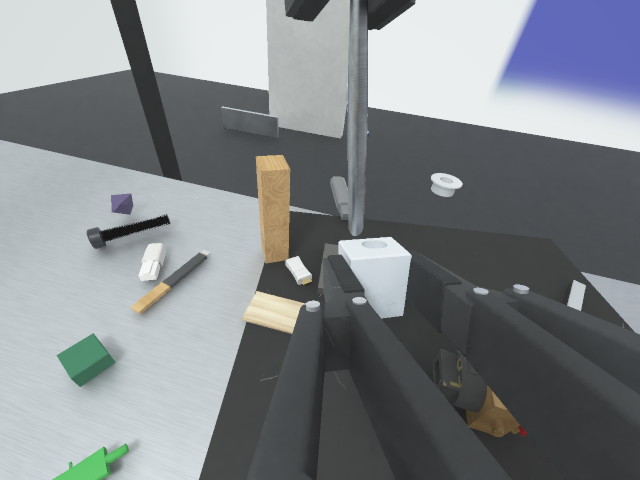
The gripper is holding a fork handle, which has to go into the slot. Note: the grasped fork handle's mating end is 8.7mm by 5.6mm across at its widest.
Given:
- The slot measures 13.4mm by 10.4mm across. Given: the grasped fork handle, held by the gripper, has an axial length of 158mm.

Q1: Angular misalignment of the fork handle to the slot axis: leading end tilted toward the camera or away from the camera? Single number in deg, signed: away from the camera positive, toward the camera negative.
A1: 15
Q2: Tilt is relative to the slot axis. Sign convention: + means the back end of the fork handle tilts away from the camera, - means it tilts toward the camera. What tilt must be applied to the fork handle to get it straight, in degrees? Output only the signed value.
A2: +15
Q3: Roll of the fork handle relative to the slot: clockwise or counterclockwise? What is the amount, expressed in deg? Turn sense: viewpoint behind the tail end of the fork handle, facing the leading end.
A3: Unclear from this view: somewhere between 17° counterclockwise and 45° counterclockwise. A closer look or another angle would help.
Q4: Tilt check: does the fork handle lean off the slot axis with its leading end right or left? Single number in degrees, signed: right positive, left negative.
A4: 2
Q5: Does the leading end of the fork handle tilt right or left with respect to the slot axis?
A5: Right
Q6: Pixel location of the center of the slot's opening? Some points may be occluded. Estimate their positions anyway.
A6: (374,244)
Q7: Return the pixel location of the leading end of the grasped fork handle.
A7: (356,233)
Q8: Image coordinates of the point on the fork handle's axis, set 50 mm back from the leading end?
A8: (357,133)
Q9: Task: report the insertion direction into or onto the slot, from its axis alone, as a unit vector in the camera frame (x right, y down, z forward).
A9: [0.00, 0.92, 0.38]
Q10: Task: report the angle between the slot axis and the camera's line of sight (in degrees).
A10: 67°
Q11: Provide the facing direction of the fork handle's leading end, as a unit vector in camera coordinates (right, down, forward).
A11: [0.07, 0.80, 0.60]
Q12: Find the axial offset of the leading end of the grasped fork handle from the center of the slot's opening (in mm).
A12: 5 mm
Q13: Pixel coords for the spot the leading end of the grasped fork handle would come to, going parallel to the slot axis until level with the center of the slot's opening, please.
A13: (355,242)
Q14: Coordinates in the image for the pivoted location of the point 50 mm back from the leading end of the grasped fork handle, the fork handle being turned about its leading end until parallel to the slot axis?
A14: (362,129)
